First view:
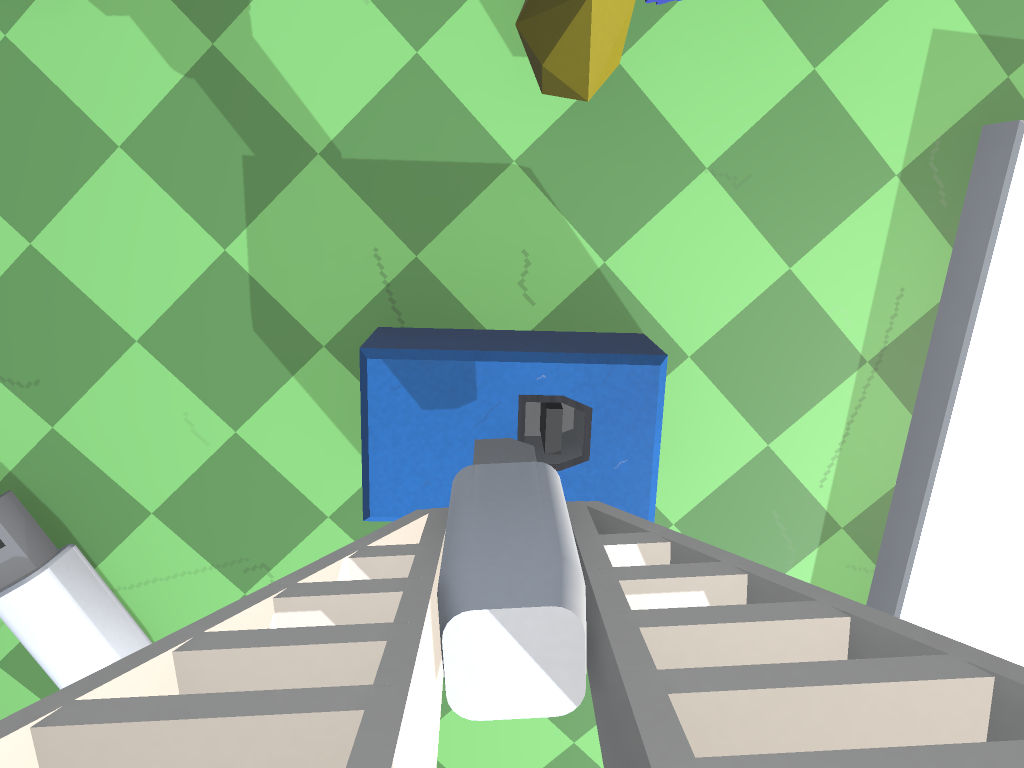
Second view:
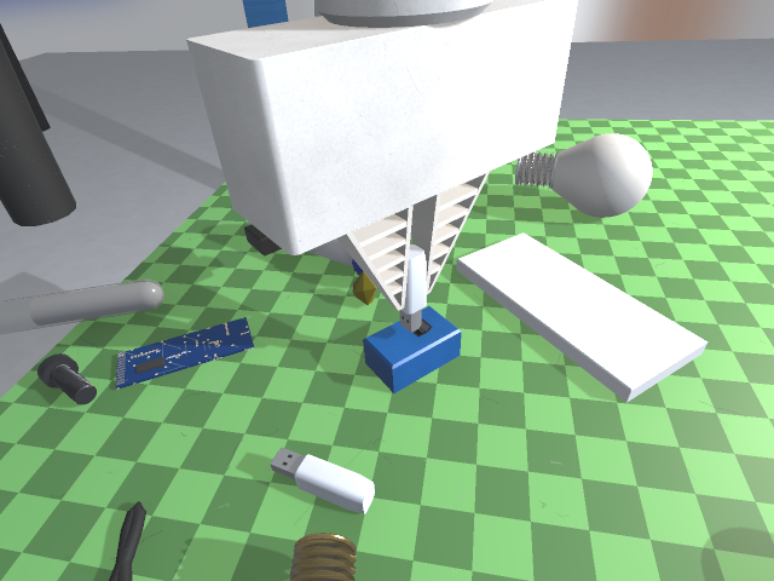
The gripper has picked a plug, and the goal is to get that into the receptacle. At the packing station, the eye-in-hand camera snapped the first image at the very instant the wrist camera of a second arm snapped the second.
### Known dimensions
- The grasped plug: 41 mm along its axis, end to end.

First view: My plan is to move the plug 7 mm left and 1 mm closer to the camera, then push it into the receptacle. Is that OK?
Not yet. That move goes the wrong way. Turn the plug 4 degrees clockwise, as seen from its tail end. Move the plug 7 mm right and 1 mm closer to the camera. Then guide it straight in.
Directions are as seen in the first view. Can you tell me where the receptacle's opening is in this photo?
(554, 433)
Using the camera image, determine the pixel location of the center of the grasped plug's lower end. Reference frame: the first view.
(505, 467)
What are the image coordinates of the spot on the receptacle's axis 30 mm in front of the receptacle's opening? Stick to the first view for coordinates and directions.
(579, 531)
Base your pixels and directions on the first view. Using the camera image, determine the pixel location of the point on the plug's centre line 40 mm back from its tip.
(514, 660)
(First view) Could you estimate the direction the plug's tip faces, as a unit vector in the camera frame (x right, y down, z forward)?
[-0.02, -0.24, 0.97]
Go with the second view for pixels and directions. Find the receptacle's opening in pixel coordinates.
(419, 327)
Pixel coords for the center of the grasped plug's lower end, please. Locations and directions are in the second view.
(411, 325)
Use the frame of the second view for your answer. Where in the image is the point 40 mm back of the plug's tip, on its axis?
(409, 252)
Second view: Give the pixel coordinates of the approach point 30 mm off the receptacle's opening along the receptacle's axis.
(419, 276)
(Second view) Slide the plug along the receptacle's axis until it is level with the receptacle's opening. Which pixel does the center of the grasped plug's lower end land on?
(412, 335)
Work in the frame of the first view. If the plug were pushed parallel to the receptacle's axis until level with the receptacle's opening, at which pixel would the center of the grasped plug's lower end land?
(504, 450)
